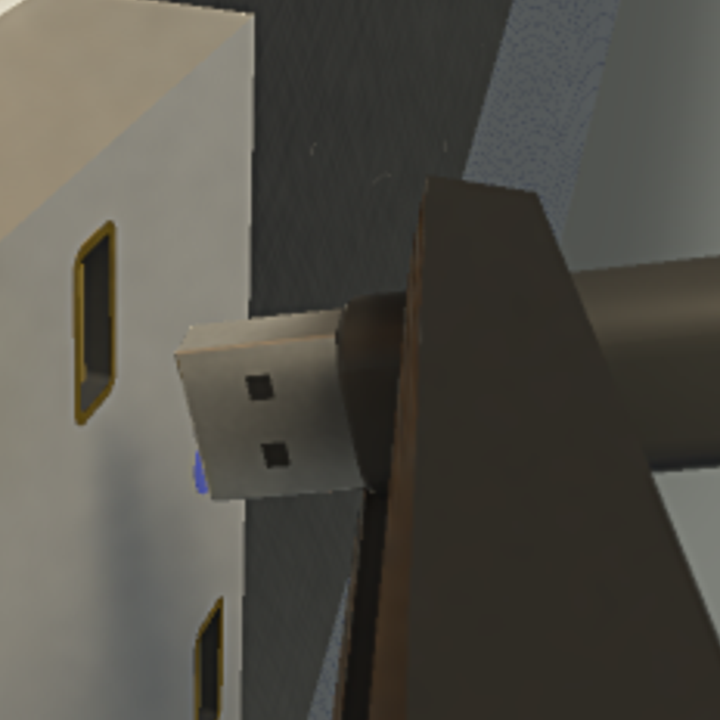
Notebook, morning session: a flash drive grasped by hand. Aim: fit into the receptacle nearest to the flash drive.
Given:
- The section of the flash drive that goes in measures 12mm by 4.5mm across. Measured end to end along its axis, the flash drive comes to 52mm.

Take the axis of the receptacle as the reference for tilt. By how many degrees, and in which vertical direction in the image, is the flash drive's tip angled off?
16° down
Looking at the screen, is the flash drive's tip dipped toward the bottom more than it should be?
Yes
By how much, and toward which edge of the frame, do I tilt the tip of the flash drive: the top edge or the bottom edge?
16° toward the top edge
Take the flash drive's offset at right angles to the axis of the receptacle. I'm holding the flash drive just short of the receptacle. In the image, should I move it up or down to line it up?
up
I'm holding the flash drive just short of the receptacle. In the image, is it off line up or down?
down
